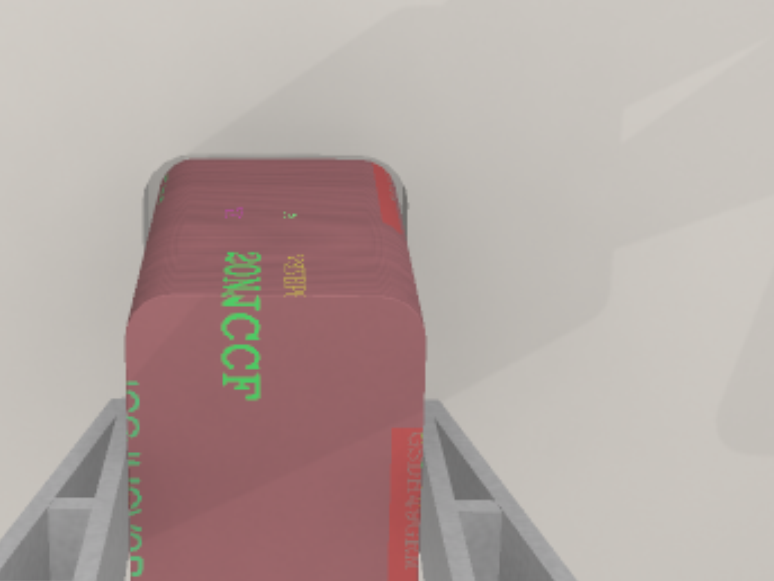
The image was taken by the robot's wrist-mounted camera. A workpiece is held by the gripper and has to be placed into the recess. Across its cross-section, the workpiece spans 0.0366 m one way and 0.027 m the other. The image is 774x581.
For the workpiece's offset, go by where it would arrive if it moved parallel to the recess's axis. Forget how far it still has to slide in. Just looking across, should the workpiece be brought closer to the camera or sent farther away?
farther away
